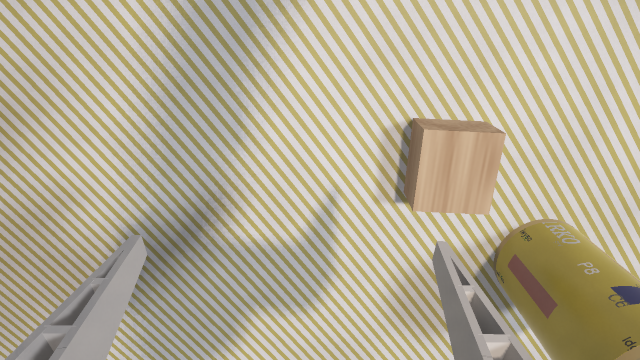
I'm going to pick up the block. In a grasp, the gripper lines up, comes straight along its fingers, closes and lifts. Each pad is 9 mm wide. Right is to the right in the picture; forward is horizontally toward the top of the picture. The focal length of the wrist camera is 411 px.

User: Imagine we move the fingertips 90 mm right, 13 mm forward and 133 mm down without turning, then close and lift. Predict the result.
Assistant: It's held firmly, and lifts cleanly.

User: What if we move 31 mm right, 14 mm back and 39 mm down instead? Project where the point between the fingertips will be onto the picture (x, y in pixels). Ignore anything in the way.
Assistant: [367, 230]

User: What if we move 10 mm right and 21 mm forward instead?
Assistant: [319, 190]

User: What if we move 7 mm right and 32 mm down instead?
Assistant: [311, 208]
